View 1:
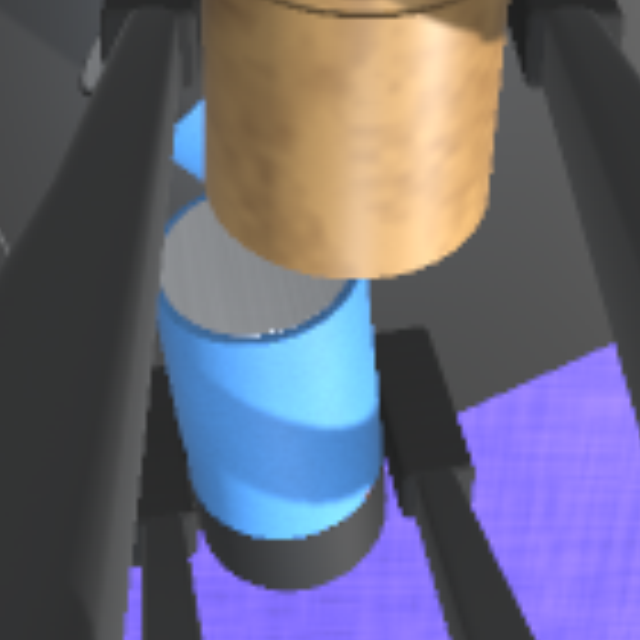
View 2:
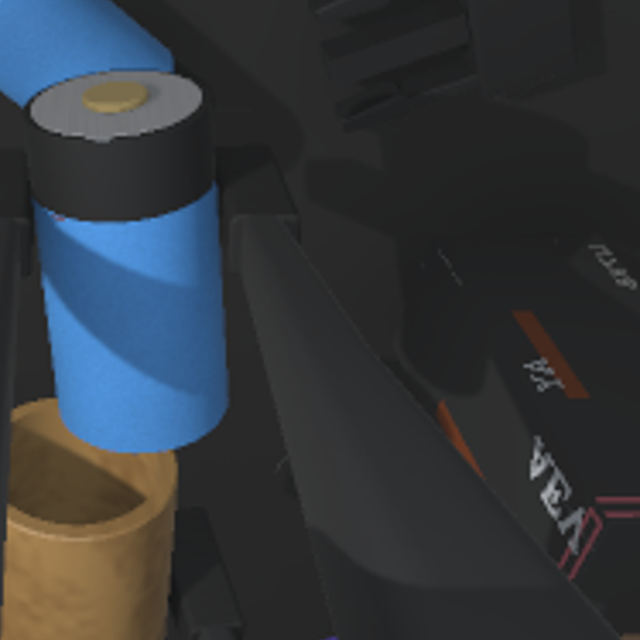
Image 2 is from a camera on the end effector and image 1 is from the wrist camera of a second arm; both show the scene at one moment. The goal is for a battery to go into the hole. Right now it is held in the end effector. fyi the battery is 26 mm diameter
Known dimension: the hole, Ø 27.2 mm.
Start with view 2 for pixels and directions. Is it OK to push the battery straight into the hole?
No. Swing the battery's back end 7° right and 2° closer to the camera, pivoting on its tip. Shift the battery 10 mm left and 2 mm closer to the camera. Then push it straight in.
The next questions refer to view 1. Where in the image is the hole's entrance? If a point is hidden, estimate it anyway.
(345, 180)
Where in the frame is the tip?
(255, 256)
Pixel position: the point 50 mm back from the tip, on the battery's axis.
(293, 504)
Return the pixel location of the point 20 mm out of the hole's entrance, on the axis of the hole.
(340, 304)
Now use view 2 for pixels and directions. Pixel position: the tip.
(143, 401)
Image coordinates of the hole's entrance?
(73, 461)
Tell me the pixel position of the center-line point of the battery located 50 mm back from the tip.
(115, 101)
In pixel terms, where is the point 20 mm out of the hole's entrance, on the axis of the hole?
(76, 358)
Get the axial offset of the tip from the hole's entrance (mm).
11 mm
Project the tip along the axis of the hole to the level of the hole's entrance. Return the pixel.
(139, 457)
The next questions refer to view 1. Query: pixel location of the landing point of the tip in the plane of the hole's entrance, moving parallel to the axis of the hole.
(255, 183)
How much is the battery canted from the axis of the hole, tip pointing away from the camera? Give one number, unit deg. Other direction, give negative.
-4
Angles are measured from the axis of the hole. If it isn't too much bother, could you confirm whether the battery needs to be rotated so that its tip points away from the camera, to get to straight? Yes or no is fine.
Yes
